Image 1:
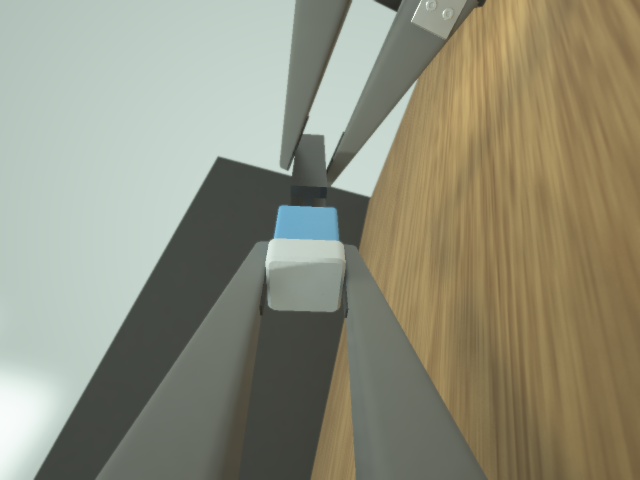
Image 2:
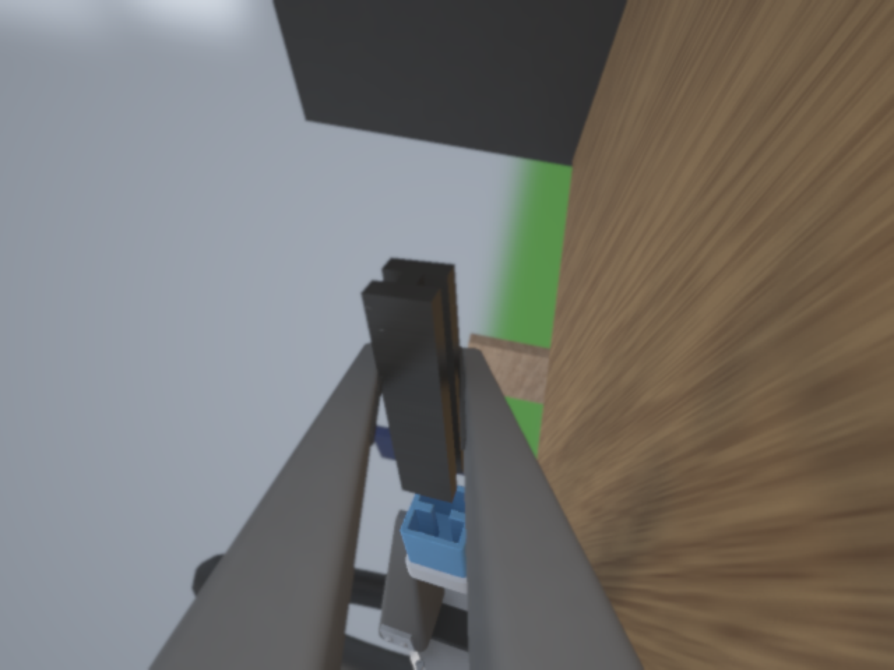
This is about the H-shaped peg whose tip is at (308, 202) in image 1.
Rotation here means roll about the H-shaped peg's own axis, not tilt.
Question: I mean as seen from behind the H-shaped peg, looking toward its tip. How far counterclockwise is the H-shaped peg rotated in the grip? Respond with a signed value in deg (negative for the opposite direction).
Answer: -19
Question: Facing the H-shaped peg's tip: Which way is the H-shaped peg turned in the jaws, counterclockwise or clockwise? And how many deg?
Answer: counterclockwise, 19°
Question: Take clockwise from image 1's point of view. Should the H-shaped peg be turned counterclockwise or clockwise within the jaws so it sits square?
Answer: clockwise
